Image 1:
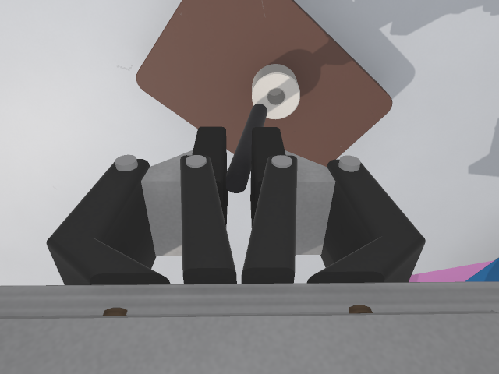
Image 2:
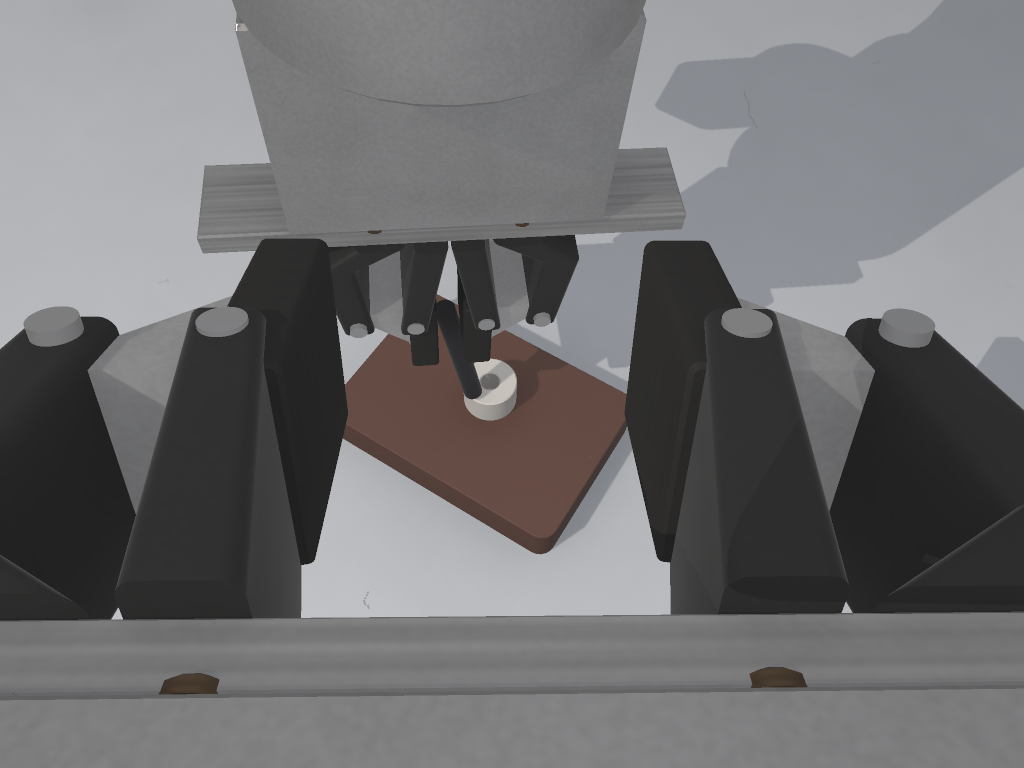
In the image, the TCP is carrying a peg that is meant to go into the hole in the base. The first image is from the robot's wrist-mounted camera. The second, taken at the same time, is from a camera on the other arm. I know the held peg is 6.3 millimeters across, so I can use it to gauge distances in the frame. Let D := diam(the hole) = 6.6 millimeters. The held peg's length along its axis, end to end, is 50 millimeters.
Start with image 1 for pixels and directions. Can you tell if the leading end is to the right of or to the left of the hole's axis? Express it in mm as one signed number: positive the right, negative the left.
-6.9
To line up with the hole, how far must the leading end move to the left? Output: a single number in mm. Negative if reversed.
-6.9
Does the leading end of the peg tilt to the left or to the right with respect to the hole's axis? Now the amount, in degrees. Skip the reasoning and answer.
Right, 8°
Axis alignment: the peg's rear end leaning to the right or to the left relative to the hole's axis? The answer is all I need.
Left
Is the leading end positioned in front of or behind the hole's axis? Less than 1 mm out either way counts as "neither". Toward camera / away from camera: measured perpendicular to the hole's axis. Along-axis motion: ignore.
Behind
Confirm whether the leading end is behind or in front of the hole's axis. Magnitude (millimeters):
Behind, 4.0 mm
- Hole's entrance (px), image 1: (276, 97)
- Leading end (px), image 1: (259, 111)
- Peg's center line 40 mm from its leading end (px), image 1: (241, 165)
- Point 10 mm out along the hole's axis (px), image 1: (277, 107)
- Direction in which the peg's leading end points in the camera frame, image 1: [0.16, -0.57, 0.81]
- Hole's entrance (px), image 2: (490, 380)
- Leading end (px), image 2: (473, 391)
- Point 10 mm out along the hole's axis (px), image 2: (490, 365)
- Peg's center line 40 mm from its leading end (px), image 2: (450, 326)
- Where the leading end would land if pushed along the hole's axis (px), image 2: (473, 394)
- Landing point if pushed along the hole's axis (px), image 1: (259, 108)
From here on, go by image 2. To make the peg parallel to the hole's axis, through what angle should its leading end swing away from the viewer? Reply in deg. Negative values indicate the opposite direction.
-1
